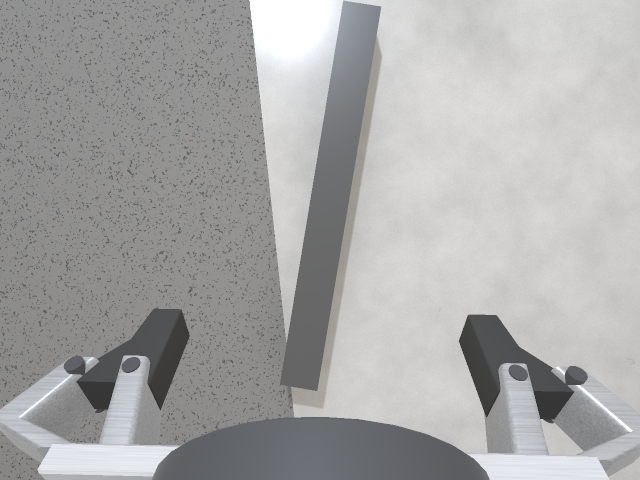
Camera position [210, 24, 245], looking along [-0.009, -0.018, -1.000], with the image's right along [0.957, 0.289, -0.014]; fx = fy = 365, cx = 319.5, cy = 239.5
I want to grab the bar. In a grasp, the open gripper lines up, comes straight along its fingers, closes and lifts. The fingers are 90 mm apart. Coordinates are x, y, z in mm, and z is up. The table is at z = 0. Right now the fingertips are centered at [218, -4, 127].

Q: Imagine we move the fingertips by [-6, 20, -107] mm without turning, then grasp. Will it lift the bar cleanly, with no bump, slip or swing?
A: Yes.
